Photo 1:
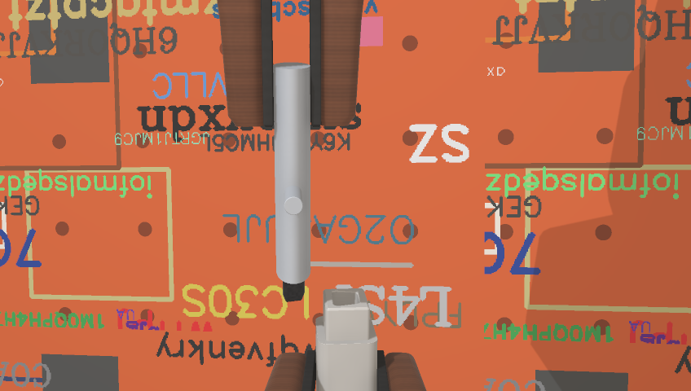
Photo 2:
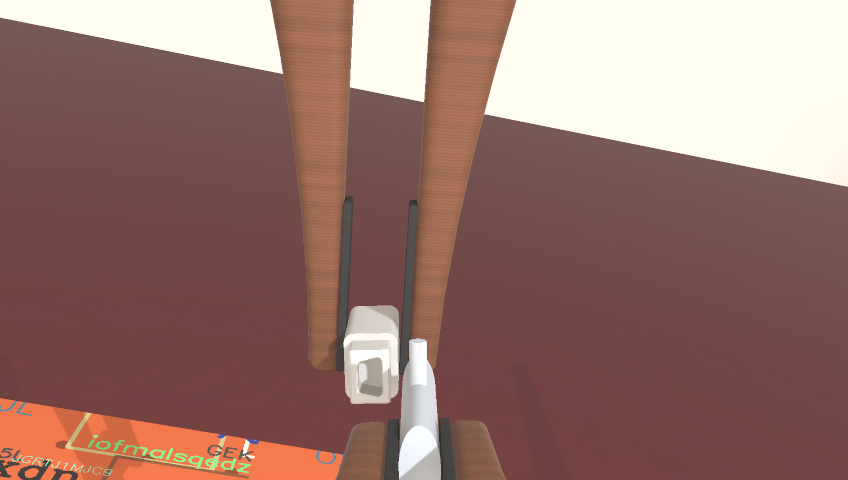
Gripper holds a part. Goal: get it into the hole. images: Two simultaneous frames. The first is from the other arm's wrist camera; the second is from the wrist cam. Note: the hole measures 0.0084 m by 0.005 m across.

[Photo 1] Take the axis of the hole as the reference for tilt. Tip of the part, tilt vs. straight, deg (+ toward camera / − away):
-3.8°

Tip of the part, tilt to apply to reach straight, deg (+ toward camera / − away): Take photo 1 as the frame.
3.8°

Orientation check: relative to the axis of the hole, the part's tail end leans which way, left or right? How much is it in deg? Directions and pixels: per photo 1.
right, 0.3°

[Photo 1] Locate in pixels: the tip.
[293, 296]

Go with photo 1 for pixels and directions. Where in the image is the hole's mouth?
[345, 297]

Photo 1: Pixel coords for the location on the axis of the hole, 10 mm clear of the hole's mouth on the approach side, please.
[345, 247]

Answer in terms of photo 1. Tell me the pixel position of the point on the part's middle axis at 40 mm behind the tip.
[291, 88]

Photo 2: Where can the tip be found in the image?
[418, 380]

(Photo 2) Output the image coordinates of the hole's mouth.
[369, 377]

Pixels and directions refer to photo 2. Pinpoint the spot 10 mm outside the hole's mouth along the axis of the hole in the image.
[367, 396]

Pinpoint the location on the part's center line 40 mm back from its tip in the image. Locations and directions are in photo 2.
[419, 458]

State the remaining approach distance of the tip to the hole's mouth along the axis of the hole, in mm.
0.3 mm

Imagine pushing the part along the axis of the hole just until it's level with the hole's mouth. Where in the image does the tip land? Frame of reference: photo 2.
[418, 380]

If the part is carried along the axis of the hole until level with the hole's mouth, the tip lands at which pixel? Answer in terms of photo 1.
[293, 297]
